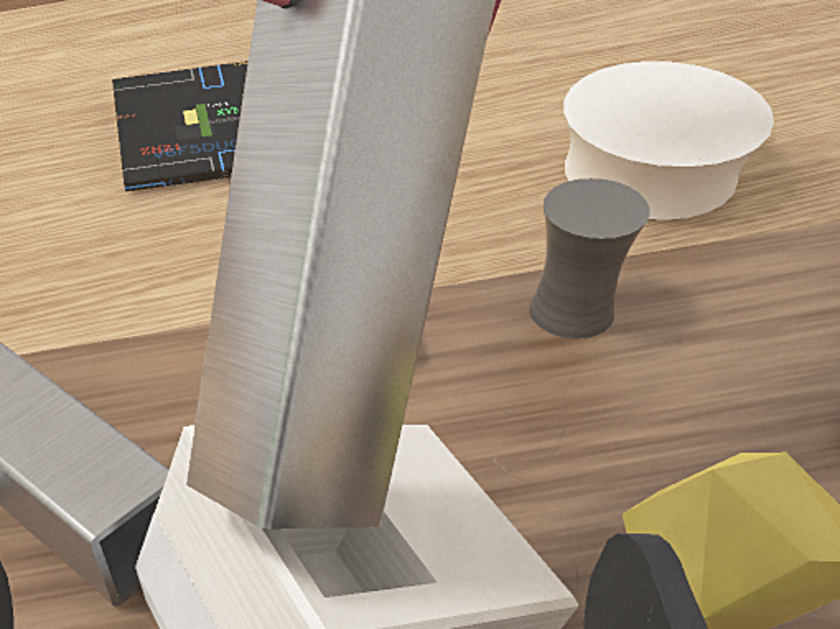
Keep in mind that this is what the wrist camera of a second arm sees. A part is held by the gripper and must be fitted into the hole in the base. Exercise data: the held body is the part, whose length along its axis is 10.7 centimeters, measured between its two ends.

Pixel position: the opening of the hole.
(348, 539)
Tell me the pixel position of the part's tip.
(282, 504)
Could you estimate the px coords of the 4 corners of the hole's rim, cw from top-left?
(257, 495), (367, 490), (437, 582), (324, 597)
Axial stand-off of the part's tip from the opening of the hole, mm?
7.1 mm
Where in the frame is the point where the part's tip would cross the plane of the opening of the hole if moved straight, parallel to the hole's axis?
(271, 530)
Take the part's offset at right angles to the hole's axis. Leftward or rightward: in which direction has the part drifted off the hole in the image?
Leftward
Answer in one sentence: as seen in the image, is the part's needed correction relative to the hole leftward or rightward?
Its needed correction is rightward.
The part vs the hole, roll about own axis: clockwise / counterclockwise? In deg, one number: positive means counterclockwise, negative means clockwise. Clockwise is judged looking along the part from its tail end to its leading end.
0
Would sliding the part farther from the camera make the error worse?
No
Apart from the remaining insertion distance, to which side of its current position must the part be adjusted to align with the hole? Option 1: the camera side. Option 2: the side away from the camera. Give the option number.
2
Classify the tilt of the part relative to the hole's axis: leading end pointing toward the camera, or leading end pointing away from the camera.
toward
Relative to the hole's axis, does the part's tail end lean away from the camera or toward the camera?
away
